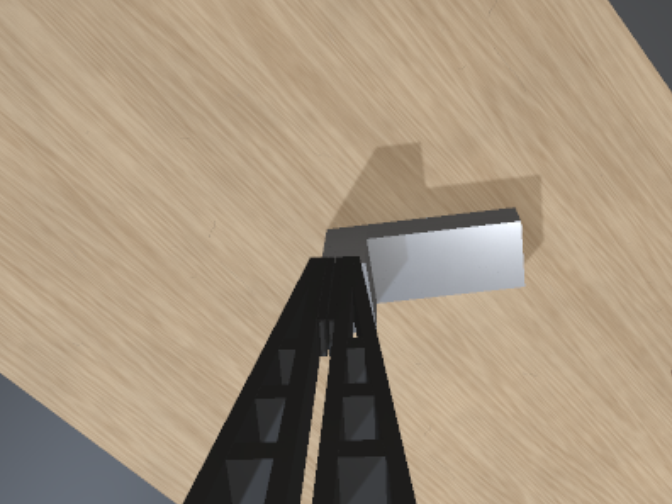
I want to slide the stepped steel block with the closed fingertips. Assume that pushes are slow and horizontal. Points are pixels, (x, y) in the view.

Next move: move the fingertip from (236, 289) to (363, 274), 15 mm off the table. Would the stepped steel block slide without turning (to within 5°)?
Yes
